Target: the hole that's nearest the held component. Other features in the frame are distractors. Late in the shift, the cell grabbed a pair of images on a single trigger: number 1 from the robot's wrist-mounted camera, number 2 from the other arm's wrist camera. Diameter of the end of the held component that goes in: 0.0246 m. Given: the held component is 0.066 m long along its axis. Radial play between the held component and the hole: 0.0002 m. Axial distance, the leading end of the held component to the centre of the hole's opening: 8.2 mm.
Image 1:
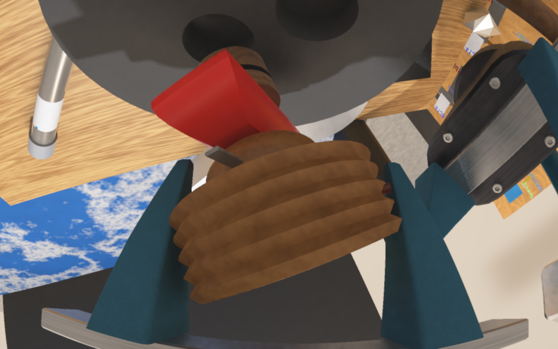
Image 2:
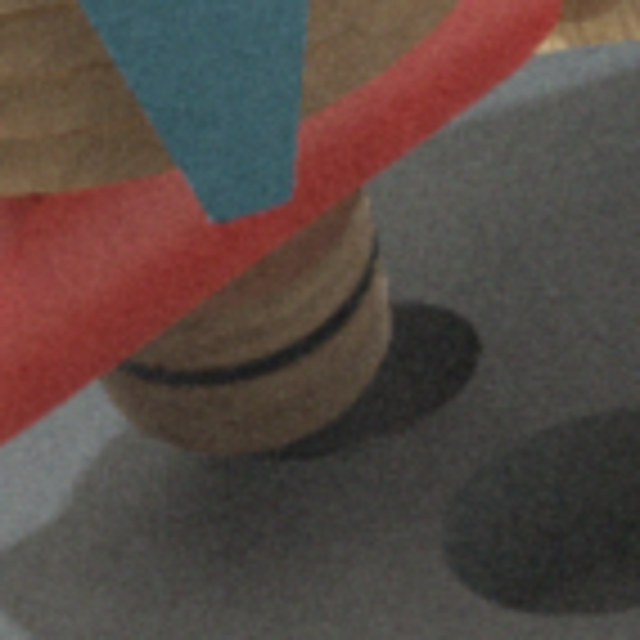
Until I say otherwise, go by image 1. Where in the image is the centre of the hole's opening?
(218, 42)
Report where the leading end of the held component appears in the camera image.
(228, 73)
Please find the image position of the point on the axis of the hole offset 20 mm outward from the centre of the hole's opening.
(208, 88)
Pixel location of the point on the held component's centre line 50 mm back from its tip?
(278, 213)
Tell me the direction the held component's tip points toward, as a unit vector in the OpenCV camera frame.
[-0.34, -0.88, 0.35]
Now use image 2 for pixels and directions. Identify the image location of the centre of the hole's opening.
(340, 376)
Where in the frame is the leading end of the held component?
(247, 339)
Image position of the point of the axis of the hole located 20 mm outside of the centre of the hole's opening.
(276, 172)
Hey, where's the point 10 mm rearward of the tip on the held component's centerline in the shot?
(222, 258)
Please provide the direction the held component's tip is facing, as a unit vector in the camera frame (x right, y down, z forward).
[0.16, 0.72, 0.67]
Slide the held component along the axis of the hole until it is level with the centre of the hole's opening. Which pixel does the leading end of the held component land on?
(274, 422)
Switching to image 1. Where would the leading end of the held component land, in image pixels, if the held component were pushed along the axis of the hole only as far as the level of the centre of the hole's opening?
(231, 55)
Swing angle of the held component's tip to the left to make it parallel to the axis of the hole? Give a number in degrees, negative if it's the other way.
-20
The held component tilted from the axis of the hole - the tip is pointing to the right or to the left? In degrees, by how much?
left, 20°
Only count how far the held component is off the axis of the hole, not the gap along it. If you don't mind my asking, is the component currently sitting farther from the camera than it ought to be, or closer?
farther
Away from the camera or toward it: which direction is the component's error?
Away from the camera.
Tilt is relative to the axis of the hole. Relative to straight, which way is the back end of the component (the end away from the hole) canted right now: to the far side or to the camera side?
Camera side
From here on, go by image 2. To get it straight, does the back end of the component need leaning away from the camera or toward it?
Away from the camera
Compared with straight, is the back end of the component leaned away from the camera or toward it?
Toward the camera
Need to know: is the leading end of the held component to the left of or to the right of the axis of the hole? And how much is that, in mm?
left, 6 mm
